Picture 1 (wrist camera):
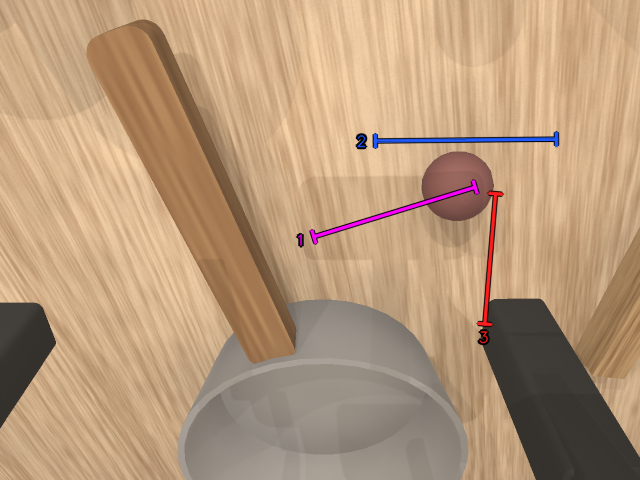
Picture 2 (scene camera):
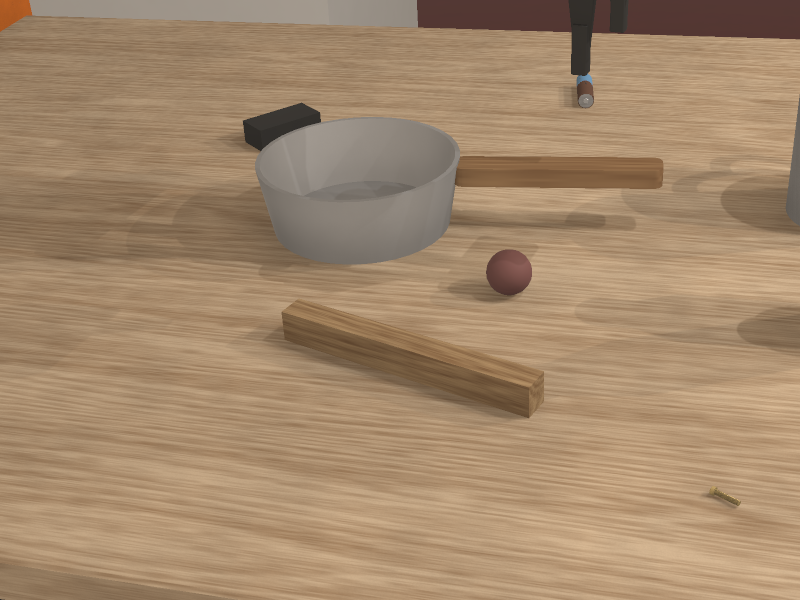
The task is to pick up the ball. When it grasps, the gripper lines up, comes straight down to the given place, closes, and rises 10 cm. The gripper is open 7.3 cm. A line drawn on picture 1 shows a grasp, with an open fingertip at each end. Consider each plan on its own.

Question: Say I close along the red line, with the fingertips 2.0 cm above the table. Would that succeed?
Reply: No.

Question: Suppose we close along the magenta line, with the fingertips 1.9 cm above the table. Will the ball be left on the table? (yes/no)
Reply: yes
